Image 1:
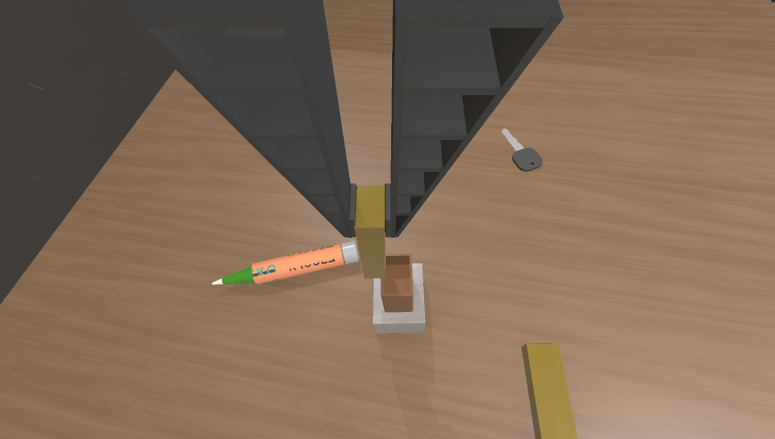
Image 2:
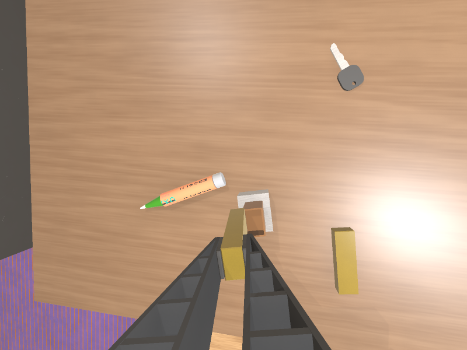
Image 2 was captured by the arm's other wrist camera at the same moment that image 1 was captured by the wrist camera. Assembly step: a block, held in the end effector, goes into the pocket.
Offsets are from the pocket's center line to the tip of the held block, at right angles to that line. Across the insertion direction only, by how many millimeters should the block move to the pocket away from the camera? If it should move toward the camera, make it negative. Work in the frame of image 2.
+1 mm
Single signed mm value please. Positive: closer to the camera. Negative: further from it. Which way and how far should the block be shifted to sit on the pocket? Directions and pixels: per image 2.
-1
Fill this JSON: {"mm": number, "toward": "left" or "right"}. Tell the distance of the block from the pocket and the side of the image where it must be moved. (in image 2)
{"mm": 14, "toward": "right"}
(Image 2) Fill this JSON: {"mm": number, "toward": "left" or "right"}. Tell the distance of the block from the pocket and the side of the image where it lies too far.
{"mm": 14, "toward": "left"}
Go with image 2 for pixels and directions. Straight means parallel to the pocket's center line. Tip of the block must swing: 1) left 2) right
2
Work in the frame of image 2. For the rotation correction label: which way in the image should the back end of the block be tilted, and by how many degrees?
Left, 5°
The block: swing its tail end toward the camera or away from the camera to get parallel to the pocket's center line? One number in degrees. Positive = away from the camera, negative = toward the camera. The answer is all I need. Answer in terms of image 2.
-3
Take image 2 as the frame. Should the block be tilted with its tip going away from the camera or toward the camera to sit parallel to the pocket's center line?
Away
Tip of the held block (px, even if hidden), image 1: [375, 262]
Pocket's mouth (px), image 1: [396, 274]
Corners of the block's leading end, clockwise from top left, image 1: [366, 247], [384, 247], [384, 277], [365, 277]
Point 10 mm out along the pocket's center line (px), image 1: [395, 267]
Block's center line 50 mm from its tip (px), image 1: [371, 227]
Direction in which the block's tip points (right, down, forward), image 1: [0.00, 0.44, 0.90]
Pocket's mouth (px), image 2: [253, 222]
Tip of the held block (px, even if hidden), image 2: [238, 219]
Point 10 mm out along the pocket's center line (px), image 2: [253, 226]
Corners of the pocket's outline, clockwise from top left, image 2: [243, 210], [260, 209], [264, 234], [246, 236]
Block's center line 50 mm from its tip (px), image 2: [235, 245]
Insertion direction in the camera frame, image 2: [0.14, -0.08, 0.99]
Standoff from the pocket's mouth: 5 mm
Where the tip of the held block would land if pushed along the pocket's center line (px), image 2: [239, 217]
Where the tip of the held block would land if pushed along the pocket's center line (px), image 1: [375, 265]
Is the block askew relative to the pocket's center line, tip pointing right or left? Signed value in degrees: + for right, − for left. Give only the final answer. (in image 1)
-3
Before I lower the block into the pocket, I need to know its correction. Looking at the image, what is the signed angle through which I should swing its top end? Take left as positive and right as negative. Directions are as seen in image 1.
3°
